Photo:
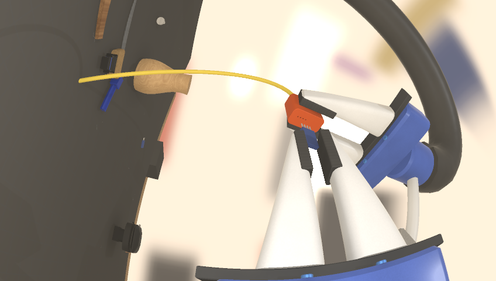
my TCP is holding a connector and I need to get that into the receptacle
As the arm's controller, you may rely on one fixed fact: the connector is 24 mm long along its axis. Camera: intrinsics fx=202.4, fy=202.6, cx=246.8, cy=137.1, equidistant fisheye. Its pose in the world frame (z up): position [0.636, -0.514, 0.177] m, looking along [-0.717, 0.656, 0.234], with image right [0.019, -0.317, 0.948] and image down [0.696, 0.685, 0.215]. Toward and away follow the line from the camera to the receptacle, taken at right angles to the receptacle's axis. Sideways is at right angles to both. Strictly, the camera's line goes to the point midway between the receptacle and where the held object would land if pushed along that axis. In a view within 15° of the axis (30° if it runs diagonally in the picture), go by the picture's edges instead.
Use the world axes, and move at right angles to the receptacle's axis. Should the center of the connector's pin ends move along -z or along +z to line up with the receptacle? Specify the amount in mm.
0.2 mm -z
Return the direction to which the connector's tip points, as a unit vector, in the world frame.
[-1.00, 0.02, 0.06]
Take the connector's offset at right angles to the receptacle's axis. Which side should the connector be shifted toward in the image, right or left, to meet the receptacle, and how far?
Left, 1.4 mm
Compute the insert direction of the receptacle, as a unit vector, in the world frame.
[-1.00, 0.02, 0.07]
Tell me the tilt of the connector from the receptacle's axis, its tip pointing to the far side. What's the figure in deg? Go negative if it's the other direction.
-0.2
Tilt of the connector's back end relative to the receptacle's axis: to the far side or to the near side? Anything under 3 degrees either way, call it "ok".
ok
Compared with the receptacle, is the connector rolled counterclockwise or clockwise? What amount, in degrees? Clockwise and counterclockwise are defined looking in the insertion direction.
Unclear from this view: somewhere between 13.0 degrees clockwise and 17.0 degrees counterclockwise. A closer look or another angle would help.
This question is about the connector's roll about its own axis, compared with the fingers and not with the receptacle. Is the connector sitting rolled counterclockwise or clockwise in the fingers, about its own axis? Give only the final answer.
Clockwise
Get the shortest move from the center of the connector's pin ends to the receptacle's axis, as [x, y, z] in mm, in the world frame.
[0.0, 1.9, -0.2]
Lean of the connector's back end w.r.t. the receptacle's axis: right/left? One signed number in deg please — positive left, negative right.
-0.2
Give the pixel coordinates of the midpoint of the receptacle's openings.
(301, 118)
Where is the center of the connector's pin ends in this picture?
(305, 125)
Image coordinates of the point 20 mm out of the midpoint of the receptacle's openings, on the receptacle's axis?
(306, 134)
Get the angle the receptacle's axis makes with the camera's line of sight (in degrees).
37.9
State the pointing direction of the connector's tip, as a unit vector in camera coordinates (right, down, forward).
[0.03, -0.67, 0.75]
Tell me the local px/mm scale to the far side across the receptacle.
0.9
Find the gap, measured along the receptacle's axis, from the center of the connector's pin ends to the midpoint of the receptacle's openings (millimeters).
11.6
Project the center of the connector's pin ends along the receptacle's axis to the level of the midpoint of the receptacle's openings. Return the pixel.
(303, 116)
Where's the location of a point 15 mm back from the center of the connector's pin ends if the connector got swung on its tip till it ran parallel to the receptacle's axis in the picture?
(309, 138)
